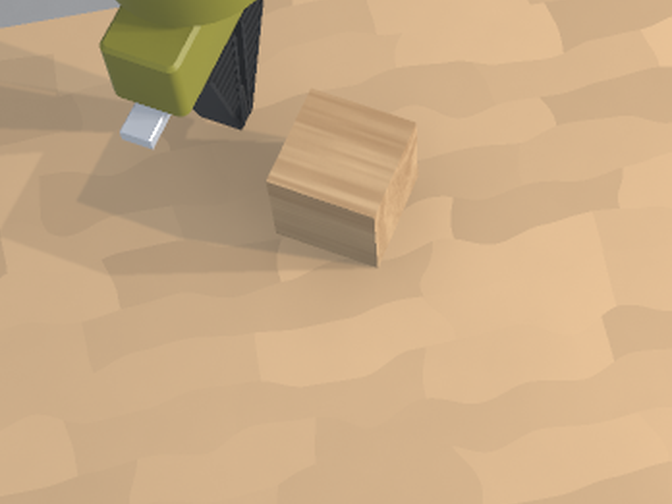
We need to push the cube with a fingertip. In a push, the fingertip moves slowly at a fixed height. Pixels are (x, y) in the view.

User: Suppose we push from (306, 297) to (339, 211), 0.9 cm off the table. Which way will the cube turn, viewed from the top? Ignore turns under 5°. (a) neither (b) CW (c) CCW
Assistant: a
